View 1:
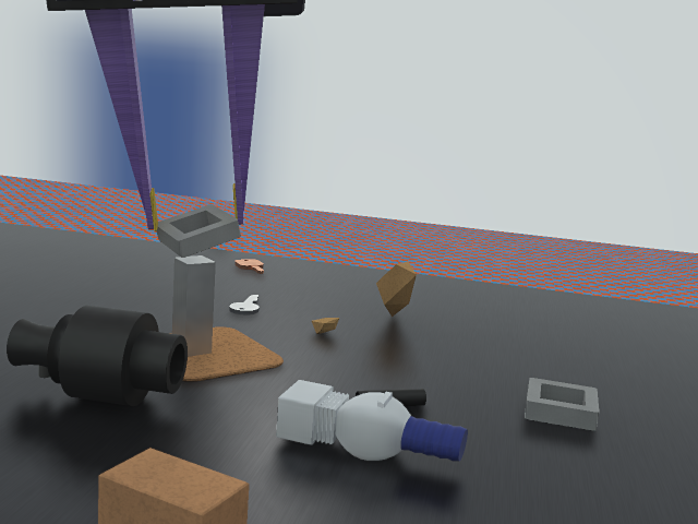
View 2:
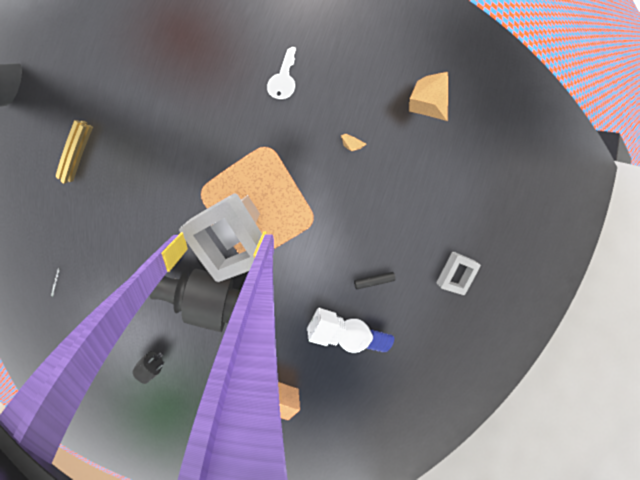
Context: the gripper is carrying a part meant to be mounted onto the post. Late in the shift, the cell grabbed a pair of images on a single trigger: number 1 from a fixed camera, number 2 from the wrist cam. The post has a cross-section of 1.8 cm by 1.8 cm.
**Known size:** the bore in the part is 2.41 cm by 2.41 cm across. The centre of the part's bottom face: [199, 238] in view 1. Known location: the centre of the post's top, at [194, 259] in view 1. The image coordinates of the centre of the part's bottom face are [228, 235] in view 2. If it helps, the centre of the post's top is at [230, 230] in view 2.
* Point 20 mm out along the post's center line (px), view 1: [196, 226]
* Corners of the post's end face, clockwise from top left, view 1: [174, 257], [201, 255], [215, 262], [187, 264]
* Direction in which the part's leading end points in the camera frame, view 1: [0.13, 0.89, 0.43]
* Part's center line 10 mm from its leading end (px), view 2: [221, 245]
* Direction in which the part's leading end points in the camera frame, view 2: [0.12, -0.50, 0.86]
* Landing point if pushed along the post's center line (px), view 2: [233, 229]
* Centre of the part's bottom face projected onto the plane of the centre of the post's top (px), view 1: [198, 259]
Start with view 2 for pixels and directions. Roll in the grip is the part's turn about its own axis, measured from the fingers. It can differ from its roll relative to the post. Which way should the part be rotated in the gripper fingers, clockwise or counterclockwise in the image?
Clockwise
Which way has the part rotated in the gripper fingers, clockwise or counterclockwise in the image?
Counterclockwise
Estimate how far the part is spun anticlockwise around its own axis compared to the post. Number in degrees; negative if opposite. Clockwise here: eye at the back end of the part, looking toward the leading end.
-4
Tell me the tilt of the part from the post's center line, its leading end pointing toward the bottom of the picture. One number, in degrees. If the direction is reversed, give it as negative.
-11
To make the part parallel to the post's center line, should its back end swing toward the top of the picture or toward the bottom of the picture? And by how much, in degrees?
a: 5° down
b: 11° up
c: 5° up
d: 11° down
b
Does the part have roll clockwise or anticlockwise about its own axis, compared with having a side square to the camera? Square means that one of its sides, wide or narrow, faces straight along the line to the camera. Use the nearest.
Clockwise
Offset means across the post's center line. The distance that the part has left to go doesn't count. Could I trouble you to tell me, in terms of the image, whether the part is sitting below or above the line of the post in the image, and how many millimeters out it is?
Above, 1.0 mm
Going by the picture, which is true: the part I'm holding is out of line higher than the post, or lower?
higher
